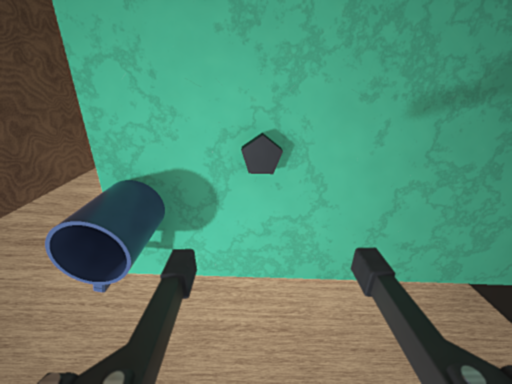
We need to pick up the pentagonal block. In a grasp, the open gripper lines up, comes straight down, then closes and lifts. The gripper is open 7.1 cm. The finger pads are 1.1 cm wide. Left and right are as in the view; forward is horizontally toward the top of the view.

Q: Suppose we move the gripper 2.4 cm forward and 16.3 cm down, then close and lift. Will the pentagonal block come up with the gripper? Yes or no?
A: No
